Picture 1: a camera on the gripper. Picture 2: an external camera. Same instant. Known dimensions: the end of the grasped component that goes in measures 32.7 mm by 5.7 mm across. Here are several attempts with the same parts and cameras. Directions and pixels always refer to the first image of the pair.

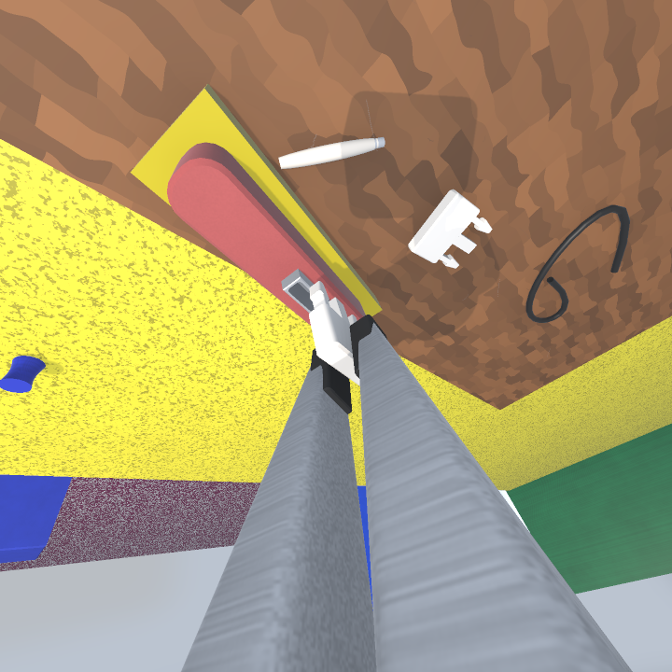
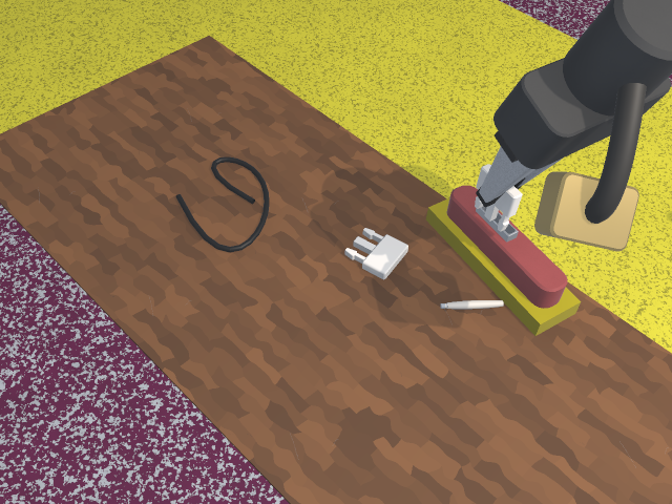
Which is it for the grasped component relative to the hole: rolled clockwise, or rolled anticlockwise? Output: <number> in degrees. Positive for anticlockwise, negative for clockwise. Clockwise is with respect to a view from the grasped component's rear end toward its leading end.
1

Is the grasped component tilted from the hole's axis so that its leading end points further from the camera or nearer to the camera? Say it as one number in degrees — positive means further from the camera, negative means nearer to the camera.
0

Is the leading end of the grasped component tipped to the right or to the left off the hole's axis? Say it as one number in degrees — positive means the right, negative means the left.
1

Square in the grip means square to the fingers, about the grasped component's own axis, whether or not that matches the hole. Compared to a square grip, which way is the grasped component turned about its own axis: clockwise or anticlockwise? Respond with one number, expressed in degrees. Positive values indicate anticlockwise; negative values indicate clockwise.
0
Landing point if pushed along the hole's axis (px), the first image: (331, 296)
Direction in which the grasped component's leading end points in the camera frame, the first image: [-0.20, -0.71, 0.67]
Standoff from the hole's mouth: 5 mm

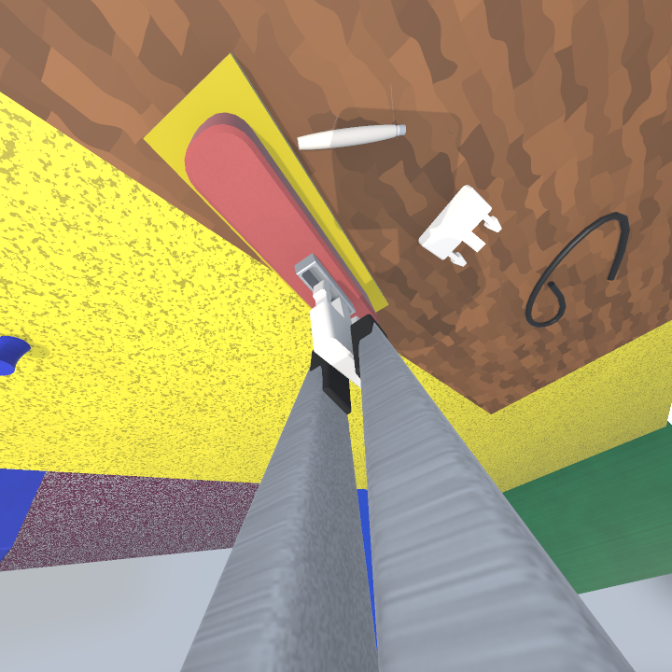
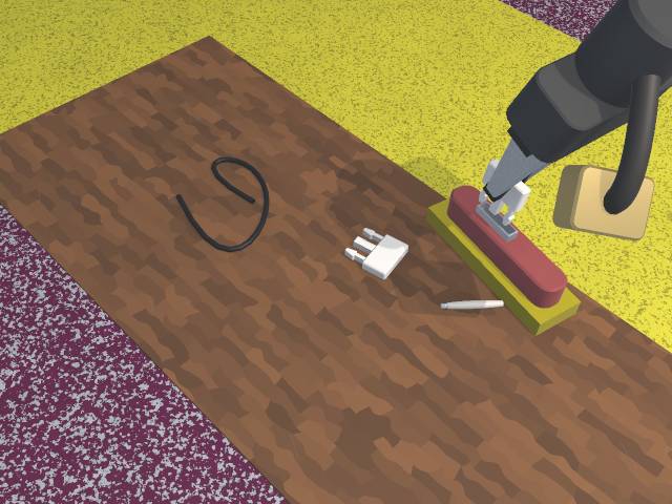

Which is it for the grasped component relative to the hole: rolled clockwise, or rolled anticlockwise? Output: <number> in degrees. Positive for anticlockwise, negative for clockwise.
4

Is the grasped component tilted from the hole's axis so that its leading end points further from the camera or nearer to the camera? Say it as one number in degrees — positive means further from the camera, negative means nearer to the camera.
3

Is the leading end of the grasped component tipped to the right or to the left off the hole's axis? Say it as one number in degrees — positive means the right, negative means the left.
5

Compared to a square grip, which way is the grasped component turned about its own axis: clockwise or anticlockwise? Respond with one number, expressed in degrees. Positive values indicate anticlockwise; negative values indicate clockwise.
0
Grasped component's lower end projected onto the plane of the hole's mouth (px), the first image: (335, 297)
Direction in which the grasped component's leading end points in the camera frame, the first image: [-0.13, -0.70, 0.70]
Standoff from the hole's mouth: 5 mm

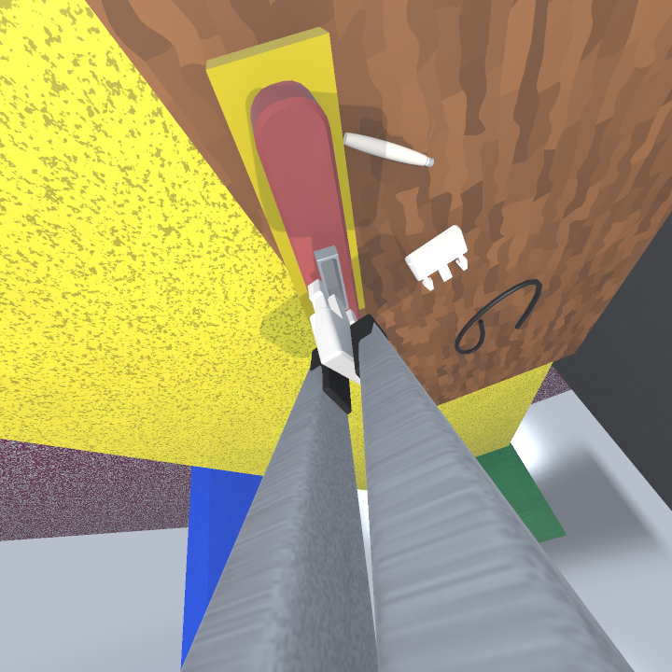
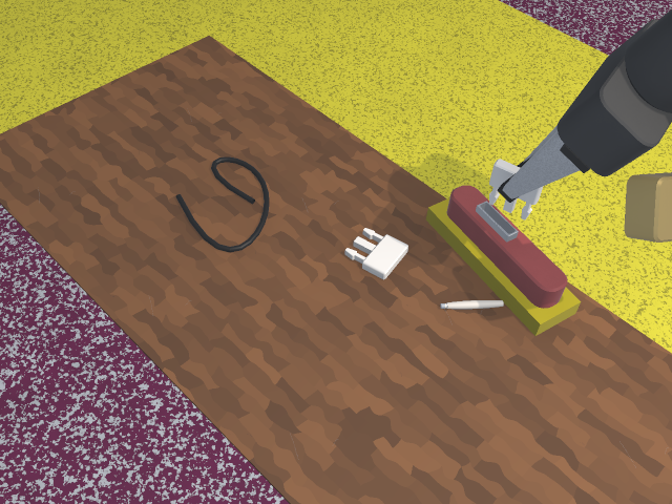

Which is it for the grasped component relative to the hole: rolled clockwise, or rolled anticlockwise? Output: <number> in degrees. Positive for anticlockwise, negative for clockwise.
24

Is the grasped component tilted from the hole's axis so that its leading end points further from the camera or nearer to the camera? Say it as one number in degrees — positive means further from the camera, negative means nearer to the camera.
-1

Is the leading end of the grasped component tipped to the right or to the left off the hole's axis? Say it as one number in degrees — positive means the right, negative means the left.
0

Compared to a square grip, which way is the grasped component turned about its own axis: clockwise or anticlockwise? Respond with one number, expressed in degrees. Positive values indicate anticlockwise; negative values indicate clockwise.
0
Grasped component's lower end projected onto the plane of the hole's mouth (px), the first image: (326, 282)
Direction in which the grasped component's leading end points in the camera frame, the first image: [-0.25, -0.78, 0.58]
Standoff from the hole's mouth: 12 mm

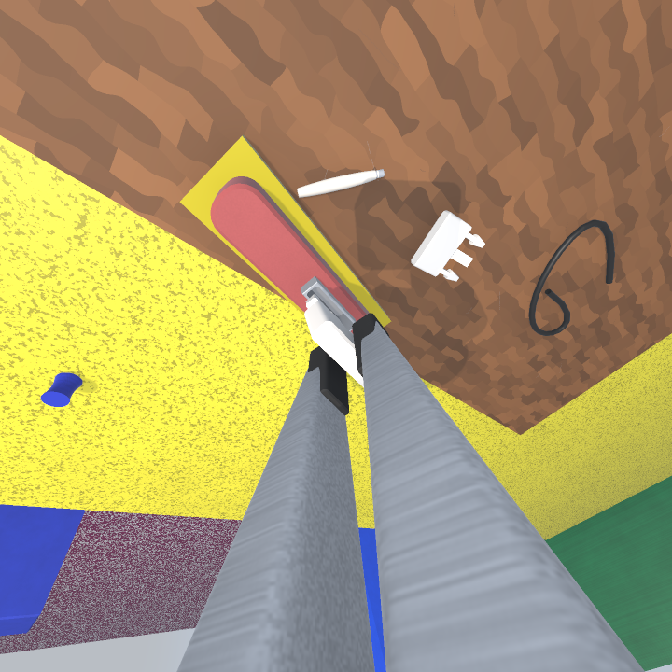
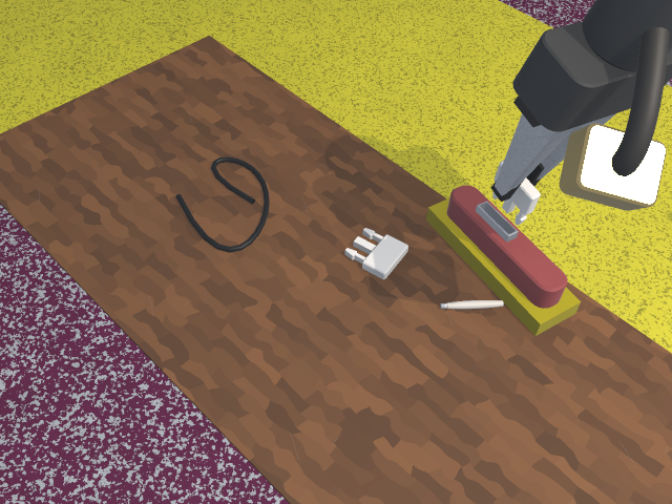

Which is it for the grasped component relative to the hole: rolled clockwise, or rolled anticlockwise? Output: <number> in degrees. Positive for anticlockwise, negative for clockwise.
0

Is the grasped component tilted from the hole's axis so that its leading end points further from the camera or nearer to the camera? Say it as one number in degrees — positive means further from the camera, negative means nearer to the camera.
9

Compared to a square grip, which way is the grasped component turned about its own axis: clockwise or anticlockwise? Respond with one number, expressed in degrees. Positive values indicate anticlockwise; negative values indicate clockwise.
2
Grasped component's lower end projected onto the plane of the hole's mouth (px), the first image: (324, 303)
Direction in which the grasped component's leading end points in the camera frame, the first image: [-0.22, -0.44, 0.87]
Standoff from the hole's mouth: 15 mm
